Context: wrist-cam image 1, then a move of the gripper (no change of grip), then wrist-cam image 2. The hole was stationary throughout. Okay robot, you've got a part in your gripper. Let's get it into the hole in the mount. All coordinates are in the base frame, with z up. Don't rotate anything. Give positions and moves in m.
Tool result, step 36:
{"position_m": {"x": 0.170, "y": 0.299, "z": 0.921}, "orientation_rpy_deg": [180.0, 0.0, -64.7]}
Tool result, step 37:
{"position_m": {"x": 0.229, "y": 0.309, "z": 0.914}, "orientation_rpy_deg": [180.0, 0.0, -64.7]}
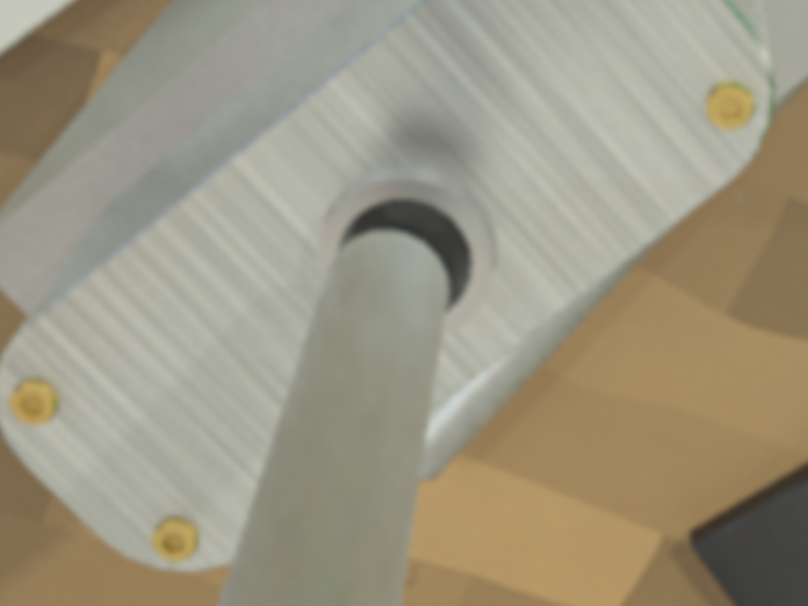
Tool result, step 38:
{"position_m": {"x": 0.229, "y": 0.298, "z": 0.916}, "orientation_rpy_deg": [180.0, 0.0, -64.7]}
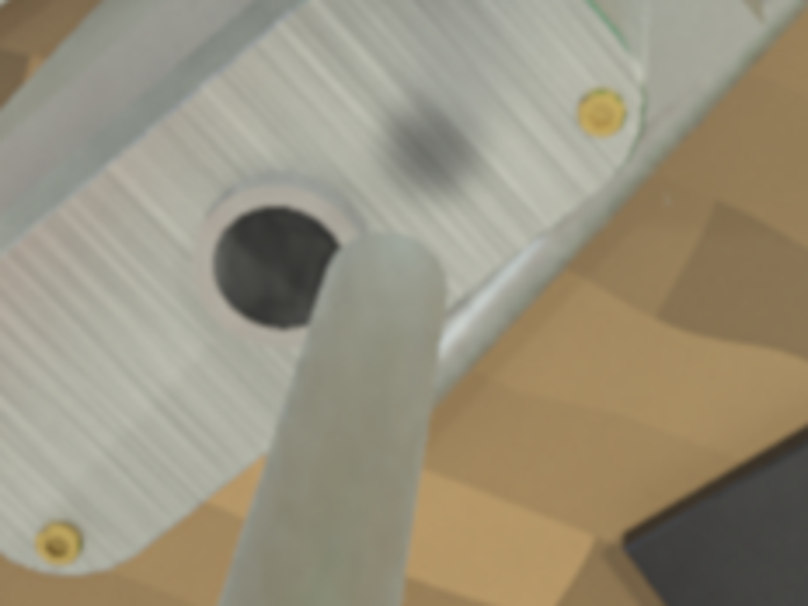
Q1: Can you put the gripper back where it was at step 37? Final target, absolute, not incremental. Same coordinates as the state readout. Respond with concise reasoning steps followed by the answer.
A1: Now at {"x": 0.229, "y": 0.298, "z": 0.916}
Move by {"x": 0.000, "y": 0.011, "z": -0.002}
x: 0.229 + 0.000 = 0.229
y: 0.298 + 0.011 = 0.309
z: 0.916 - 0.002 = 0.914
Answer: {"x": 0.229, "y": 0.309, "z": 0.914}
